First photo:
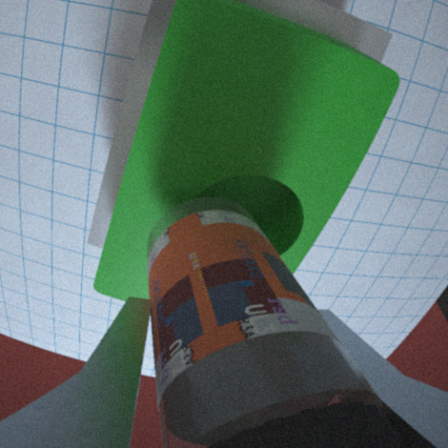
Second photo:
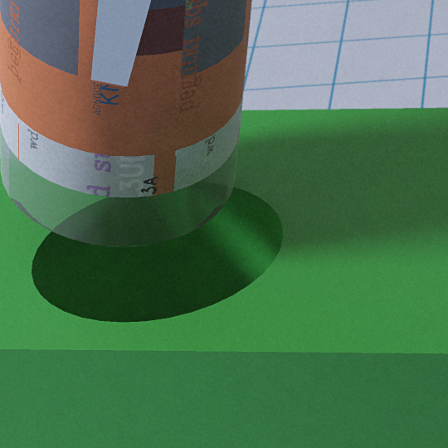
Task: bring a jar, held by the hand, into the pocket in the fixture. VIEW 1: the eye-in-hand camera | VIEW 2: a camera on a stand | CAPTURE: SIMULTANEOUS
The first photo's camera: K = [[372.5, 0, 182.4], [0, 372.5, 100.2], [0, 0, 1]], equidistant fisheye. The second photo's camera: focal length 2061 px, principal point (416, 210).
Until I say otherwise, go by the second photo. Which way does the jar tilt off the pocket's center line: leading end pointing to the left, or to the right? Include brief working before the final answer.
Leading end at (118, 176)
10 mm back along its center line: (120, 132)
If it were straight, that would be at (108, 127)
The difference has a component of 10.9 px to the right
At about 5.77 px/mm, that's 10.9 / 5.77 = 1.9 mm
Its rear end leans asin(1.9 / 10) = 11° that way, so its leading end points to the left
Answer: Left

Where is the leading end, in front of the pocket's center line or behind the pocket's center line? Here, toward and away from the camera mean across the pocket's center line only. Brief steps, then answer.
The second photo: leading end at (118, 176), pocket at (157, 248)
The first photo: leading end at (203, 246), pocket at (245, 225)
Let g be the gap along the axis, d the offset away from the second photo's camera, and s the offset to the right in the second photo
s ≈ -4.1 mm
In the second photo it looks 14.0 mm out along the axis: 0.85 g + 0.53 d = 14.0
In the first photo it looks -15.9 mm across the axis (right is positive): -1.0 d + 0.1 s = -15.9
Solving: g = 6.8 mm, d = 15.5 mm
Answer: Behind

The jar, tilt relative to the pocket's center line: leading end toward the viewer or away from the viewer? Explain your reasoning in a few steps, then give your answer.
Leading end at (118, 176)
10 mm back along its center line: (120, 132)
If it were straight, that would be at (108, 127)
The difference has a component of 5.6 px toward the viewer
At about 2.72 px/mm, that's 5.6 / 2.72 = 2.1 mm
Its rear end leans asin(2.1 / 10) = 12° that way, so its leading end points away from the viewer
Answer: Away
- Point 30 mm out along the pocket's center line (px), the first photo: (251, 284)
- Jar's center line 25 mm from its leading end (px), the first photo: (217, 285)
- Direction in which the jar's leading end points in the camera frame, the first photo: [-0.12, -0.13, 0.98]
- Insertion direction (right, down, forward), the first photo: [0.08, -0.33, 0.94]
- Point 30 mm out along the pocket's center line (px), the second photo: (126, 97)
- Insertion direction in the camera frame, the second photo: [0.10, 0.84, 0.53]
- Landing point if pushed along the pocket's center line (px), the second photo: (125, 208)
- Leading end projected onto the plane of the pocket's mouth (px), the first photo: (204, 234)

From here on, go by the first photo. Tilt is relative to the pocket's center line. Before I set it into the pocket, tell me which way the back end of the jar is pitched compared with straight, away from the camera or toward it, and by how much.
Toward the camera by 11°

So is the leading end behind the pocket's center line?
Yes

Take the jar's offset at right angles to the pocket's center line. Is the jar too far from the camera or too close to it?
Too far from the camera, by 3.9 mm.
